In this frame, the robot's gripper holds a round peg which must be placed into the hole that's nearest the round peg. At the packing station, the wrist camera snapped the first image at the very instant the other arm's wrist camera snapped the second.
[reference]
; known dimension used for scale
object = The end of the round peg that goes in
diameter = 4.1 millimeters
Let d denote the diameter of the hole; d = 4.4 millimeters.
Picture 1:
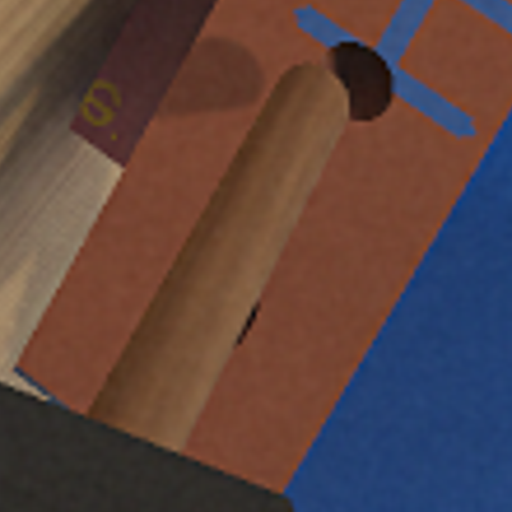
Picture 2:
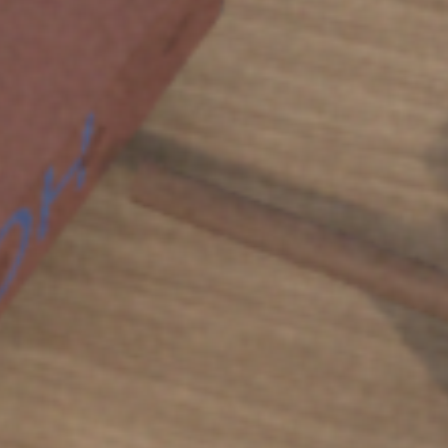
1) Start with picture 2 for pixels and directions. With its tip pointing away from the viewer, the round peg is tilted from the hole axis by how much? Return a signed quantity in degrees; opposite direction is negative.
0
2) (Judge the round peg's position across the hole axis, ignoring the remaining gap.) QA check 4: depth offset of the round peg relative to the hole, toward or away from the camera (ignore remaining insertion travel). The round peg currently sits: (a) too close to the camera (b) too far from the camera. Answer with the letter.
b
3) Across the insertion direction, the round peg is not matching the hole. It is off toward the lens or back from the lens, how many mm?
Back from the lens, 1.0 mm.
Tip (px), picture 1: (312, 99)
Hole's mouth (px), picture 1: (355, 81)
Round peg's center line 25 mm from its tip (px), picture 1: (167, 369)
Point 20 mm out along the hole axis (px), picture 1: (249, 230)
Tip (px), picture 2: (138, 180)
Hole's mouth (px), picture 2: (91, 148)
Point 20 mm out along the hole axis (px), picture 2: (292, 250)
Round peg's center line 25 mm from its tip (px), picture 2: (410, 282)
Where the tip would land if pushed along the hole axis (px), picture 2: (90, 156)
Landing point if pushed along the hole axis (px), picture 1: (336, 67)
